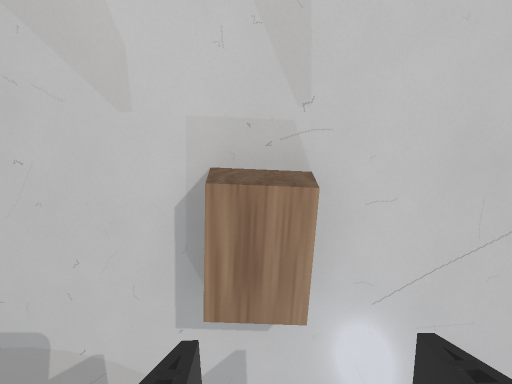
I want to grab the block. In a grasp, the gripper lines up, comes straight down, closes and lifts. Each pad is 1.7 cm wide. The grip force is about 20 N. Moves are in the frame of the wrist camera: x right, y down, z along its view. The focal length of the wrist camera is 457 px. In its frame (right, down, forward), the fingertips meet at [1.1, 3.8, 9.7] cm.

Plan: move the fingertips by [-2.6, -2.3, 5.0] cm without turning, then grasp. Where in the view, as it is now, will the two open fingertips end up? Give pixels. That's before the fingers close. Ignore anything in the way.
[137, 242] and [278, 237]

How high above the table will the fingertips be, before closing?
0.4 cm

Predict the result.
A finger hits the block on the way in.

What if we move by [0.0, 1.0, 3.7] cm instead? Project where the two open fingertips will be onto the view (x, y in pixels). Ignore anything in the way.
[216, 358] and [370, 353]

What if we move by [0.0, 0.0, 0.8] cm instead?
[205, 360] and [401, 353]

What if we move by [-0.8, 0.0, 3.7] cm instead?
[187, 324] and [341, 319]
